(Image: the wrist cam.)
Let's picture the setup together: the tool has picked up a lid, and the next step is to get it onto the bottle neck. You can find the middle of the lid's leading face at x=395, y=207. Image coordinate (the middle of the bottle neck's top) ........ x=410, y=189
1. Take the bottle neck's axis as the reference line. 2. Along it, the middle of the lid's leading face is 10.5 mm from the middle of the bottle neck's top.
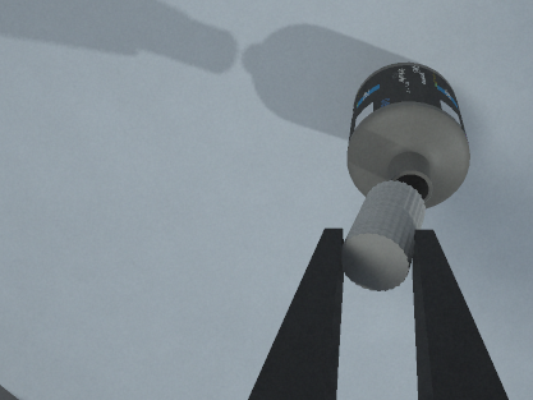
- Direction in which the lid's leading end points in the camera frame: [0.23, -0.42, 0.88]
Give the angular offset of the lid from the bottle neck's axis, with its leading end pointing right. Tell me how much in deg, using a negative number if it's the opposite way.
+11
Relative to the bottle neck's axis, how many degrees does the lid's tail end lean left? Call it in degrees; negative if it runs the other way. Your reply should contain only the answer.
+11
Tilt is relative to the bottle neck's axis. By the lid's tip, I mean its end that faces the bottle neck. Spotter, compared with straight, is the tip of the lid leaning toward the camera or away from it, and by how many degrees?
Away from the camera, 6°
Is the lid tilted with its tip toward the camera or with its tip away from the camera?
It's tilted 6° with its tip away from the camera.
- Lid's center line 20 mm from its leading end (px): x=382, y=241
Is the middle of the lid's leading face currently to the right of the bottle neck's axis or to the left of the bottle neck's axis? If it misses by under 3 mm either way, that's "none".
Left
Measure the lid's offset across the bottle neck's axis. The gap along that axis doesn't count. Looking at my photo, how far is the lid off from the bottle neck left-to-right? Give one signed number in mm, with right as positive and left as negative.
-5.3 mm
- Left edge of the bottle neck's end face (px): x=387, y=190
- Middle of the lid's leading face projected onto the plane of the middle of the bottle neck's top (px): x=394, y=189
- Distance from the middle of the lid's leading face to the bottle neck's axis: 5.3 mm
